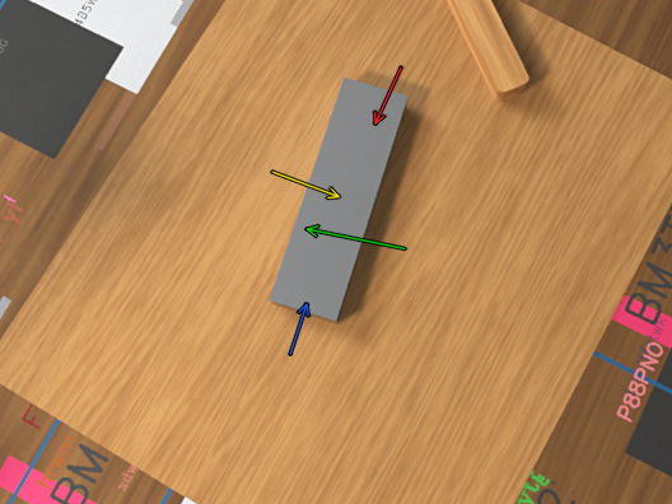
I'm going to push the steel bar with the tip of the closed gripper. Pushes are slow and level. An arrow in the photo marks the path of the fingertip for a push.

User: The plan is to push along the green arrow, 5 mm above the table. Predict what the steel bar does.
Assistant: It slides, and turns clockwise by about 35° (seen from above).
